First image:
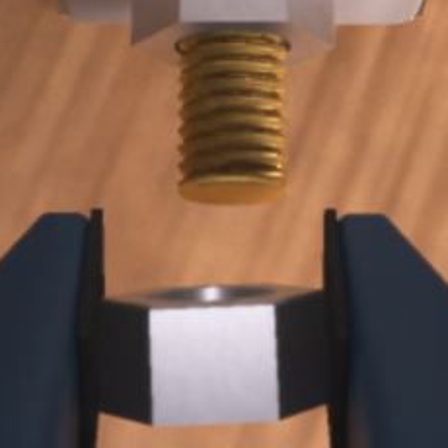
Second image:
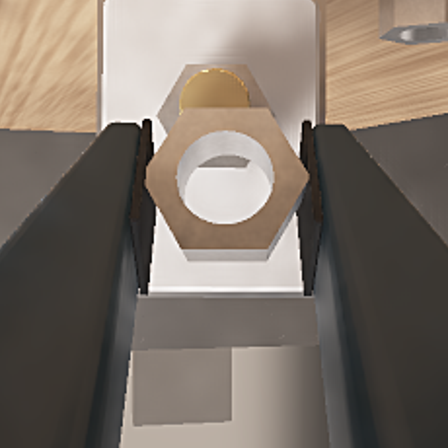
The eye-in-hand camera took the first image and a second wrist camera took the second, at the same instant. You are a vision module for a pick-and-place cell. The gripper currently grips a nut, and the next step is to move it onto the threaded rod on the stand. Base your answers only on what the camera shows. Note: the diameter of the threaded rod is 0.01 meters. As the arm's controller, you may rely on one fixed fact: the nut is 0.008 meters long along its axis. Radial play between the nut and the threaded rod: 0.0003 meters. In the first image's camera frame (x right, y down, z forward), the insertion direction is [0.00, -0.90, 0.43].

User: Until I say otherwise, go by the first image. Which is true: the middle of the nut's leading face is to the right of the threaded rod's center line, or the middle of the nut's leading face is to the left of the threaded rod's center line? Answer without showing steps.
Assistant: Left
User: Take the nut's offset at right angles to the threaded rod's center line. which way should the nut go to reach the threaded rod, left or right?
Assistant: right
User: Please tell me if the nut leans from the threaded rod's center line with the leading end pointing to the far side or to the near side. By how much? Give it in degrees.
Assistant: 14.0° to the near side
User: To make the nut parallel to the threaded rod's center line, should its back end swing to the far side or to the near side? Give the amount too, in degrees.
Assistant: 14.0° to the near side
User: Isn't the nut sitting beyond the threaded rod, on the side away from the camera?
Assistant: No
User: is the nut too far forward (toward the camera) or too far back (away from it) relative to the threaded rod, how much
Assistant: too far forward, 12.7 mm
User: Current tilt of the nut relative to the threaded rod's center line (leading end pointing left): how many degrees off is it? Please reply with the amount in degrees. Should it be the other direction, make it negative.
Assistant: 2.4
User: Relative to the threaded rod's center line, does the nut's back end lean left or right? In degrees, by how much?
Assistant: 2.4° right
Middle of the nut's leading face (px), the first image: (211, 293)
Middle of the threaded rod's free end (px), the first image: (233, 195)
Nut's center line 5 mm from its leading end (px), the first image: (213, 360)
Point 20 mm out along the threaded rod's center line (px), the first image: (233, 438)
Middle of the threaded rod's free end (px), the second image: (214, 103)
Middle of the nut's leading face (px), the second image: (228, 196)
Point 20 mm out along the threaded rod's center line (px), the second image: (211, 76)
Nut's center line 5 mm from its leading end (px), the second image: (226, 185)
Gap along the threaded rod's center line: 10.3 mm
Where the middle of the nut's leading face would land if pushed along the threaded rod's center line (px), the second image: (227, 197)
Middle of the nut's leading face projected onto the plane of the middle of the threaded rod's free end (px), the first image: (211, 162)
